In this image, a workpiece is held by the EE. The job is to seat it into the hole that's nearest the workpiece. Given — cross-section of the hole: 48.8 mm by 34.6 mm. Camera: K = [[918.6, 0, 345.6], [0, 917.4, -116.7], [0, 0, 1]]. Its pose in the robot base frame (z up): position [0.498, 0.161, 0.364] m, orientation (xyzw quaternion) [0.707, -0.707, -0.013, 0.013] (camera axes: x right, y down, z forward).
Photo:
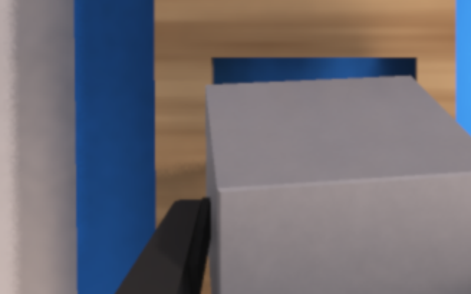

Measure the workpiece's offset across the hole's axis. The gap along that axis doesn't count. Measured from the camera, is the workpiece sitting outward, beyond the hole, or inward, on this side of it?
Inward

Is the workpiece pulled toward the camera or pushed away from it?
pulled

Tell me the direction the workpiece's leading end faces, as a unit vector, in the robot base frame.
[0.00, 0.18, -0.98]

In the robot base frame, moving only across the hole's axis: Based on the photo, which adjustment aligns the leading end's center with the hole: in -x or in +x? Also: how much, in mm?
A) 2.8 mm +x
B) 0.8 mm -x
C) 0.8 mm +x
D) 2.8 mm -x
D

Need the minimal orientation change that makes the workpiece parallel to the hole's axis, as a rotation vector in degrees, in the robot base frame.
[-10, 0, 0]

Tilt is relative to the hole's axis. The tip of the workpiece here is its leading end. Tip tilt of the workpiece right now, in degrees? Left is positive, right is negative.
+10°

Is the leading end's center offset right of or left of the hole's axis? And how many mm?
0.5 mm left

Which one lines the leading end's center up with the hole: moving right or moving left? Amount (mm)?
0.5 mm right
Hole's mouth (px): [314, 129]
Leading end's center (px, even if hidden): [309, 148]
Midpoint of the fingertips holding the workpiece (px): [346, 212]
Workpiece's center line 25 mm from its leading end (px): [328, 192]
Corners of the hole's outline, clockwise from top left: [211, 57], [416, 57], [416, 200], [211, 200]
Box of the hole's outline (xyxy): [211, 57, 416, 200]
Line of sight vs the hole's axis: 17 degrees
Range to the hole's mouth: 22.6 cm
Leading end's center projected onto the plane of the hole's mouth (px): [313, 117]
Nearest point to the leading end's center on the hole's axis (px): [310, 161]
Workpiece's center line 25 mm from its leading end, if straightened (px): [304, 192]
